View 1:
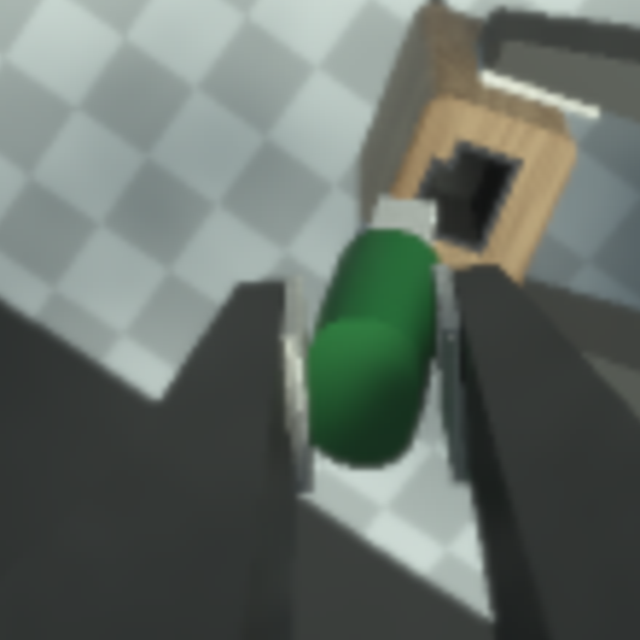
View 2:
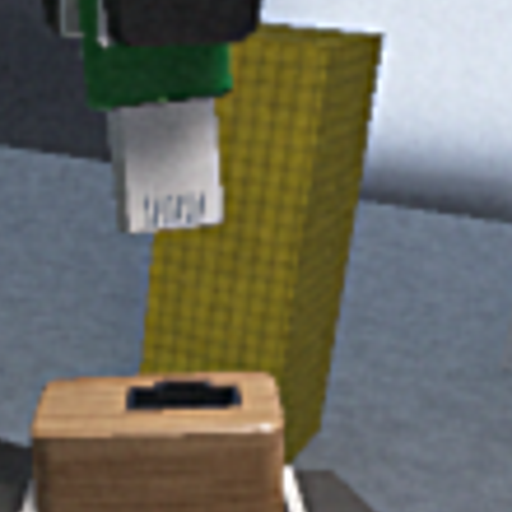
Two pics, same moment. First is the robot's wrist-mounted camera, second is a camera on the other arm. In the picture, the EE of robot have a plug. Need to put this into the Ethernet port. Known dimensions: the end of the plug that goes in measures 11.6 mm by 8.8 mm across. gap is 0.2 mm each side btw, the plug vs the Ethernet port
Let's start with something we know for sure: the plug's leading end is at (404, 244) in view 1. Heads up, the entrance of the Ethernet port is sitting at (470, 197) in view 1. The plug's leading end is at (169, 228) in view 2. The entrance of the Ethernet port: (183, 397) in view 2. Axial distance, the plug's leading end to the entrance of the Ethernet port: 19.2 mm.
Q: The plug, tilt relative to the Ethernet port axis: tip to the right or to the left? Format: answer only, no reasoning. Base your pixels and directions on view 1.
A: right

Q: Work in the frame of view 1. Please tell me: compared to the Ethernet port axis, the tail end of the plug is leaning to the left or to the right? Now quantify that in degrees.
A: left, 8°

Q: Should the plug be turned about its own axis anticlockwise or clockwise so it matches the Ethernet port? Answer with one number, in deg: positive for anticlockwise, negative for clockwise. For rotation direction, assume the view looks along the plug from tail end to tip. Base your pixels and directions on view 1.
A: -17

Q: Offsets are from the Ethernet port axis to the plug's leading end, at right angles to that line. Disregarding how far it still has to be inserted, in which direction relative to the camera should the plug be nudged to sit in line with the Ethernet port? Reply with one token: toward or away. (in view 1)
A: away
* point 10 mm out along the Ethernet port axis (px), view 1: (475, 229)
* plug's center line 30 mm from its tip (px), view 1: (370, 366)
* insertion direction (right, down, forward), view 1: [0.09, -0.42, 0.90]
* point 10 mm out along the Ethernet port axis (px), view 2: (180, 318)
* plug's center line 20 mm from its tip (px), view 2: (156, 59)
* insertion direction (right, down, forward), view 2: [0.08, 0.92, 0.38]
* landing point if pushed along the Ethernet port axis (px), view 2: (174, 374)
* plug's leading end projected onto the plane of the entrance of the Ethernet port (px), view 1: (401, 182)

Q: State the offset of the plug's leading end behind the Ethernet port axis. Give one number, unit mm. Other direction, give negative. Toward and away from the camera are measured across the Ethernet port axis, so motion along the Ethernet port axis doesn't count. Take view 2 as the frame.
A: 9.1

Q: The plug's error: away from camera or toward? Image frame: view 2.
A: Away from the camera.

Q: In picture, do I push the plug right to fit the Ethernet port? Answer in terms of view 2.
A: Yes

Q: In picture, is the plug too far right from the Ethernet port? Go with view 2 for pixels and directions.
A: No
